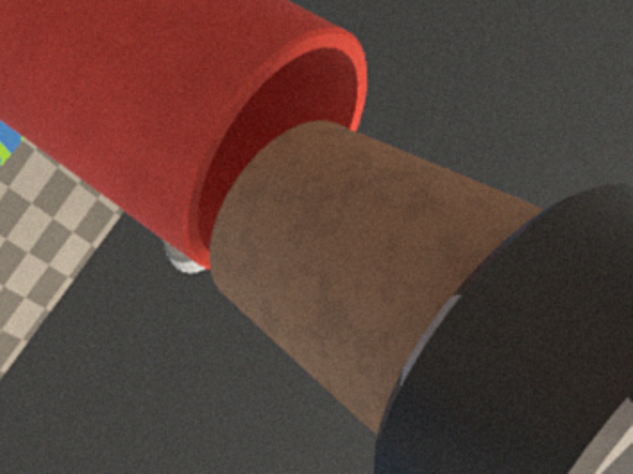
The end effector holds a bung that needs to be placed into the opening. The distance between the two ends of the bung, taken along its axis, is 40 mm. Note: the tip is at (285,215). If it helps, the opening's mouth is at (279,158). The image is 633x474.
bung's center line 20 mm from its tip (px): (451,321)
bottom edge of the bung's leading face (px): (231,298)
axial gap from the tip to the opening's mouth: 0.5 cm
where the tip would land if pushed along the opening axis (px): (247,190)
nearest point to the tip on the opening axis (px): (318,182)
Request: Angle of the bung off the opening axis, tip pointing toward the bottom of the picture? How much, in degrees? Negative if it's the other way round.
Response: 1
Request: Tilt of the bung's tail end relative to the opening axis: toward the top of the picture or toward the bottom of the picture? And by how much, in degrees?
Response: up, 1 degree
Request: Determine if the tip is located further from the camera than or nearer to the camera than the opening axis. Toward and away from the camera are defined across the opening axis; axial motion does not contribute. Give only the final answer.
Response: nearer
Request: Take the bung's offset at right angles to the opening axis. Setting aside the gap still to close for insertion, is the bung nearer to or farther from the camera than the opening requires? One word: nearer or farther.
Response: nearer
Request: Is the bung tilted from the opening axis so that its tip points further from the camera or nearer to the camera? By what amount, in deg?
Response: further, 8 degrees
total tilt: 8 degrees
